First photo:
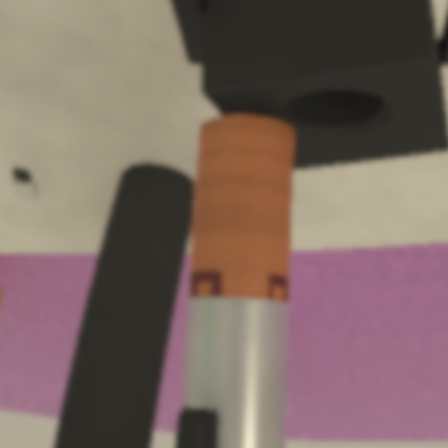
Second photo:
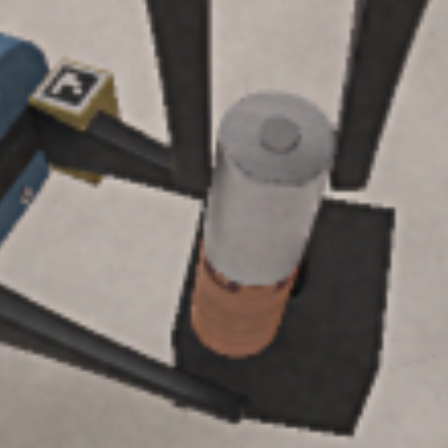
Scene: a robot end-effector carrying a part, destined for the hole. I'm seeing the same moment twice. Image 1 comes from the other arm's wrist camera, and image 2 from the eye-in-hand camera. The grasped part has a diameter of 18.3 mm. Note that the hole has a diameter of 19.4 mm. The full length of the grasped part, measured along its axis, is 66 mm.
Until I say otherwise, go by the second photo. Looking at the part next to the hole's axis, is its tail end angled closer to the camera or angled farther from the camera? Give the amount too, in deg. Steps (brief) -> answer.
If it were straight, the part would be seen about 30° from end-on
It's seen about 25° from end-on
Its tail end leans 30 - 25 = 5° closer to the camera, so its tip points farther from the camera
So: Closer, 5°
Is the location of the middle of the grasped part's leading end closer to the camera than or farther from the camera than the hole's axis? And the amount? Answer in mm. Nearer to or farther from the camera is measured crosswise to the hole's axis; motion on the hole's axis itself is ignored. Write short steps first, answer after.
The second photo: tip at (234, 316), hole at (267, 262)
The first photo: tip at (246, 129), hole at (334, 116)
Let g be the gap along the axis, d the offset away from the second photo's camera, and s the offset to the right in the second photo
s ≈ -5.7 mm
In the second photo it looks -12.2 mm out along the axis: 0.55 g + 0.84 d + 0.02 s = -12.2
In the first photo it looks 1.7 mm out along the axis: 0.91 g - 0.11 d + 0.4 s = 1.7
Solving: g = 2.4 mm, d = -16.0 mm
So: Closer, 16.0 mm
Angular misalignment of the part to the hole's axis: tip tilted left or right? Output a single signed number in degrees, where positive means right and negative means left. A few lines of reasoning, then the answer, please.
Tip at (234, 316)
50 mm back along its center line: (265, 189)
If it were straight, that would be at (247, 168)
The difference has a component of 20.3 px right
At about 6.05 px/mm, that's 20.3 / 6.05 = 3.4 mm
Its tail end leans asin(3.4 / 50) = 4° that way, so its tip points left
So: -4
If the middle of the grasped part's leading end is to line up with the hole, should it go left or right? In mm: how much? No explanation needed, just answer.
Right, 5.7 mm
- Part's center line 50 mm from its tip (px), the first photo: (235, 396)
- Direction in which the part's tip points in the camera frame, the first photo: [0.03, -0.92, 0.38]
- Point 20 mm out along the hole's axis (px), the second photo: (274, 209)
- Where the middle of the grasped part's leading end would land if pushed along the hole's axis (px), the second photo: (234, 322)
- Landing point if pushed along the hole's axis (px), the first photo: (246, 117)
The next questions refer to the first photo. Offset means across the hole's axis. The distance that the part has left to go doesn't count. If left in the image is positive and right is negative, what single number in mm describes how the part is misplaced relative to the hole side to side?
+16.9 mm
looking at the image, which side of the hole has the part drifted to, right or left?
left
